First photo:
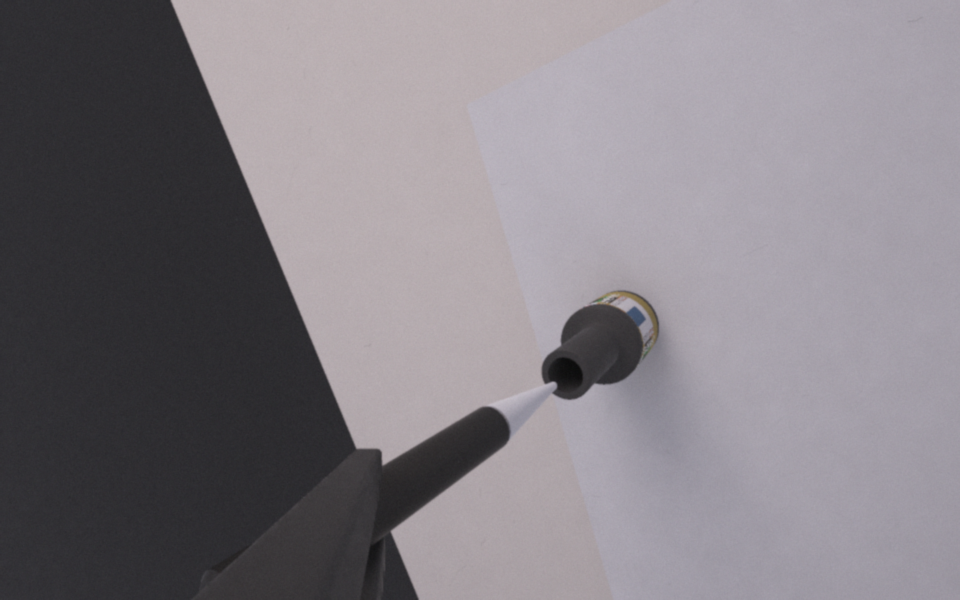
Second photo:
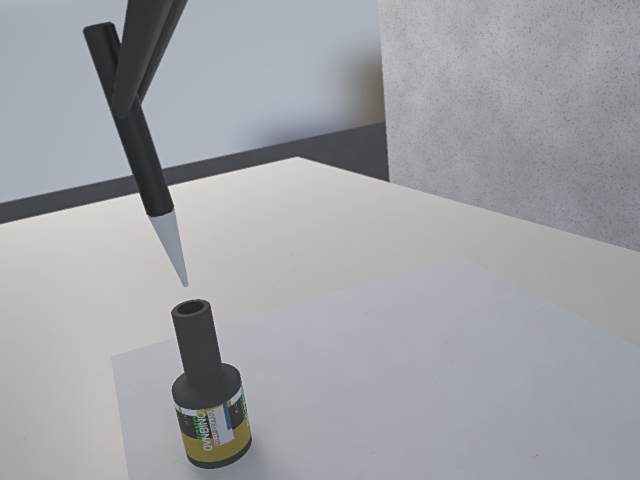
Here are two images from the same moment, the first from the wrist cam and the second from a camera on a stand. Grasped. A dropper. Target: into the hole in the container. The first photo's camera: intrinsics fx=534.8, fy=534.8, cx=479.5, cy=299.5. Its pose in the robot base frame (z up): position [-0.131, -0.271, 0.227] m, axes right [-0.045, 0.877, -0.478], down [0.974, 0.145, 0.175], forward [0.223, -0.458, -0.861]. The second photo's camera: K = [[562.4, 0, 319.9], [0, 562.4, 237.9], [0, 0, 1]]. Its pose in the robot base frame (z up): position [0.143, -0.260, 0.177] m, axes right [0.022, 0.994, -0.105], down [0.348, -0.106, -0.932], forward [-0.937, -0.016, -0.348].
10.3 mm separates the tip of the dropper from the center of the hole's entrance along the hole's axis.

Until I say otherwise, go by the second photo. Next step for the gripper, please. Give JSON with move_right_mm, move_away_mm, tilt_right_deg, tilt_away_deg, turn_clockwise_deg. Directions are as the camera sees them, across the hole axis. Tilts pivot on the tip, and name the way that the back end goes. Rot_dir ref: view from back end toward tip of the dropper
{"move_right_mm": -0.1, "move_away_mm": 0.1, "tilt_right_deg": 6, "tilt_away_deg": -1, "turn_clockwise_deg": 0}
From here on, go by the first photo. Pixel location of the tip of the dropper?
(553,385)
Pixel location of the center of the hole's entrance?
(565,375)
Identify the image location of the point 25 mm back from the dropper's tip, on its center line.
(510,414)
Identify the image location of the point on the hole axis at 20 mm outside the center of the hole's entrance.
(541,395)
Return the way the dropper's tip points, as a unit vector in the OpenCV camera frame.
[0.57, -0.18, 0.80]
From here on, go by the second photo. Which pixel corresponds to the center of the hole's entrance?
(190,307)
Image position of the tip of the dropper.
(186,286)
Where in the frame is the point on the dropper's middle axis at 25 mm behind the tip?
(167,231)
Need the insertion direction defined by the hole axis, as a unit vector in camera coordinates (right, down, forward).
[0.11, 0.93, 0.35]
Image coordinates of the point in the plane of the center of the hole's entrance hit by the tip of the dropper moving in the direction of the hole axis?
(190,307)
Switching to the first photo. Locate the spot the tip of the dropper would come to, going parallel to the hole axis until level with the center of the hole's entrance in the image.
(565,375)
